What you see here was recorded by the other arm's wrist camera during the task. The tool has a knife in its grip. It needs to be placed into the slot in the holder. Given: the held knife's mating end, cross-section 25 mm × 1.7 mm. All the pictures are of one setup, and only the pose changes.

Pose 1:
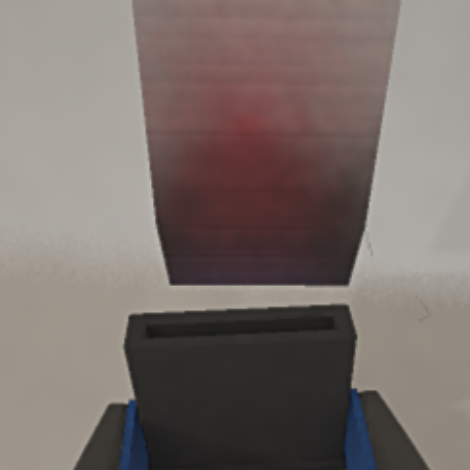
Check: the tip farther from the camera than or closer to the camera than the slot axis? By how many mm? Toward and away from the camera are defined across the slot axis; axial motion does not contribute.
Closer, 2.0 mm

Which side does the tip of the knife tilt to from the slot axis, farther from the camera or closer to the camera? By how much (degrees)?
0°

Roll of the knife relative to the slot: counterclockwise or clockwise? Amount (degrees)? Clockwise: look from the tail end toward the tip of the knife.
Clockwise, 1°

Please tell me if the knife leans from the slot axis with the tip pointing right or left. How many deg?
Left, 2°

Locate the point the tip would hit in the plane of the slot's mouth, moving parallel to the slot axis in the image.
(260, 332)

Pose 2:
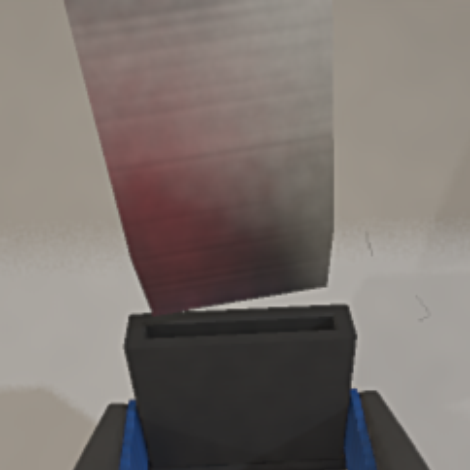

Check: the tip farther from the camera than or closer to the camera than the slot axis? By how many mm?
Closer, 2.8 mm

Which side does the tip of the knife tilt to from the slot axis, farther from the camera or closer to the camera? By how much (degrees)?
Closer, 3°

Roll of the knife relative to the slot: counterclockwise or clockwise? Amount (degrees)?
Counterclockwise, 6°

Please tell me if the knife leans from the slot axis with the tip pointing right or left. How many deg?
Right, 4°

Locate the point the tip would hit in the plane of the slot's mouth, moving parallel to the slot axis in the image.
(242, 336)

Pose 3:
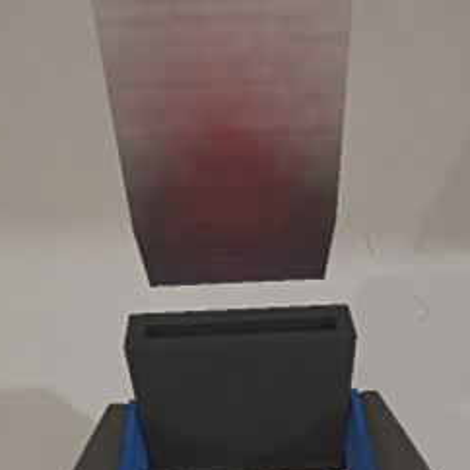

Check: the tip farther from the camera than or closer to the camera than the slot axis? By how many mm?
0.0 mm

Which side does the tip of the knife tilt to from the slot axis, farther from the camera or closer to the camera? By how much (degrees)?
0°

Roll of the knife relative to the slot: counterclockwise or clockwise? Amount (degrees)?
0°

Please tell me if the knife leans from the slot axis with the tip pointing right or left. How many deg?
0°

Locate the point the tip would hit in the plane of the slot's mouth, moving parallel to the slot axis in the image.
(239, 325)

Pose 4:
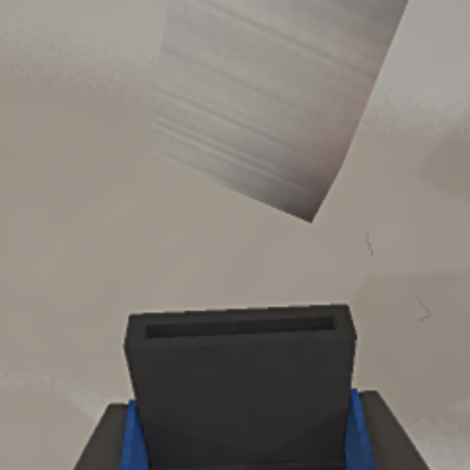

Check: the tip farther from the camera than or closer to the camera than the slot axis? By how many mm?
Farther, 9.9 mm

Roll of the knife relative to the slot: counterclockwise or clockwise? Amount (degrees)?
Clockwise, 15°

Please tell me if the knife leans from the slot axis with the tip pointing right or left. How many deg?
Left, 19°

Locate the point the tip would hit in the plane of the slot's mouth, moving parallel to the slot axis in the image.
(237, 289)

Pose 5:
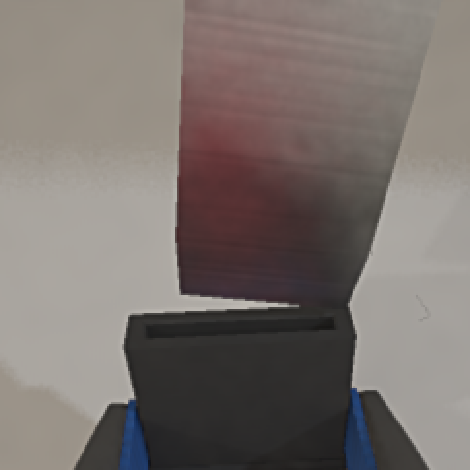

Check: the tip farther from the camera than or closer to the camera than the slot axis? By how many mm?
Farther, 0.4 mm

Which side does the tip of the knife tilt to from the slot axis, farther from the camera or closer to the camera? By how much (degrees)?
Closer, 1°

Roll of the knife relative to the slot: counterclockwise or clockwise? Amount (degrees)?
Counterclockwise, 1°

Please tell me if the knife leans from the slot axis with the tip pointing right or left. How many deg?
Left, 9°

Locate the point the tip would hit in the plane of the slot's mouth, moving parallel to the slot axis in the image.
(264, 323)

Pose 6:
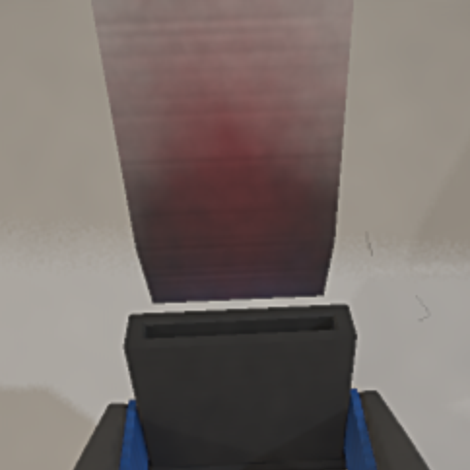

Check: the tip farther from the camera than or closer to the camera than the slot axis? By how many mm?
Closer, 0.2 mm

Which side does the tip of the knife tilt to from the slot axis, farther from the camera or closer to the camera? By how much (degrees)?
0°

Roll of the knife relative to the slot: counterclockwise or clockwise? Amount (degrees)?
0°

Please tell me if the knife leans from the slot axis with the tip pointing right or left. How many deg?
0°

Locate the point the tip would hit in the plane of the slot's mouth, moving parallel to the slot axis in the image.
(239, 326)

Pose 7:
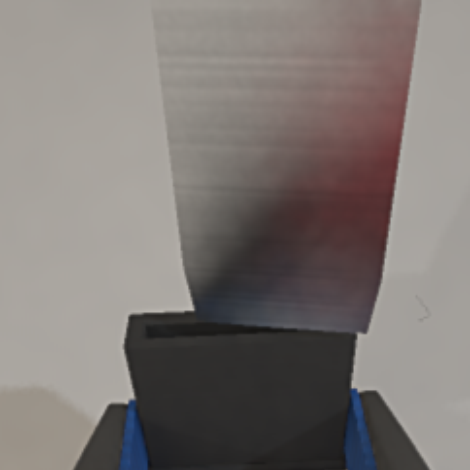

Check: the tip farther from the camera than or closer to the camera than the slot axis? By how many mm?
Closer, 3.1 mm

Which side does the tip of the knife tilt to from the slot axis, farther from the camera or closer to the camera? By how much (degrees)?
0°

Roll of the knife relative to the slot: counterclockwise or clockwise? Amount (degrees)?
Clockwise, 12°

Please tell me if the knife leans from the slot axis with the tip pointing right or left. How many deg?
0°

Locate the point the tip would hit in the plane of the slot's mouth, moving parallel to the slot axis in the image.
(280, 337)
